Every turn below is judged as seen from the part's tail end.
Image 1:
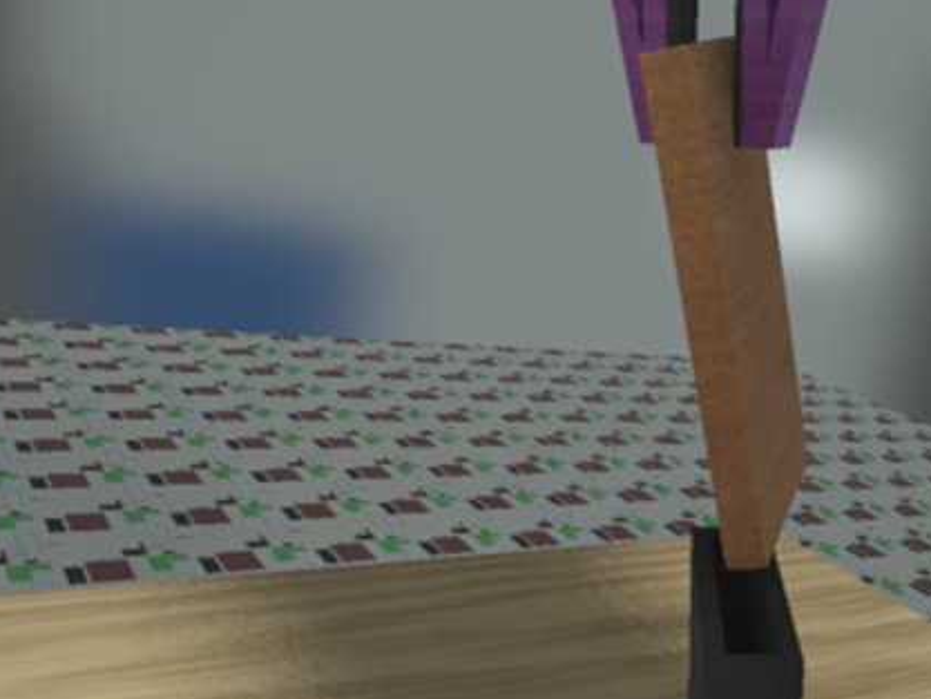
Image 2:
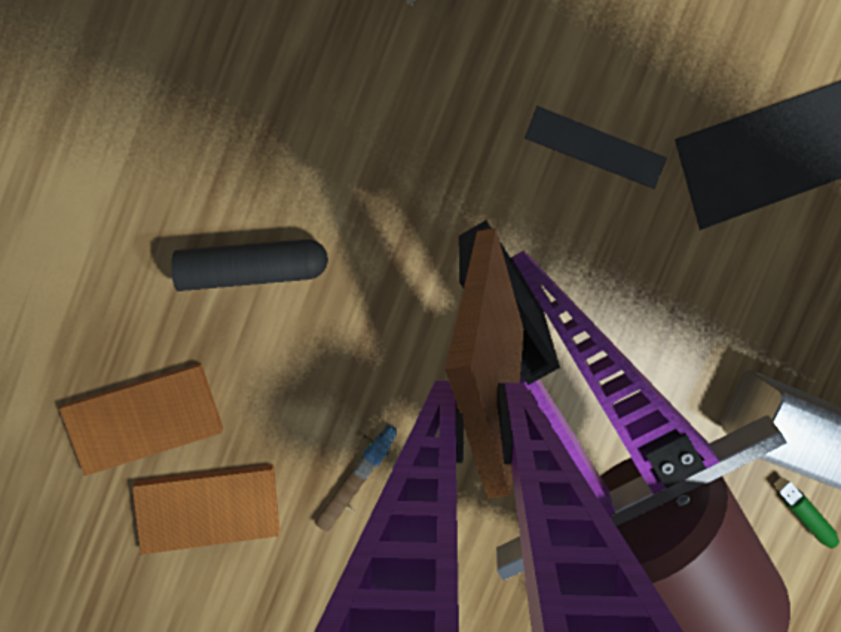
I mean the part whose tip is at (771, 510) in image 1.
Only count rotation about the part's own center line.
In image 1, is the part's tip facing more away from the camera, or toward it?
away
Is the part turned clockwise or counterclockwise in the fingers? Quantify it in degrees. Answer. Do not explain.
17.4 deg counterclockwise
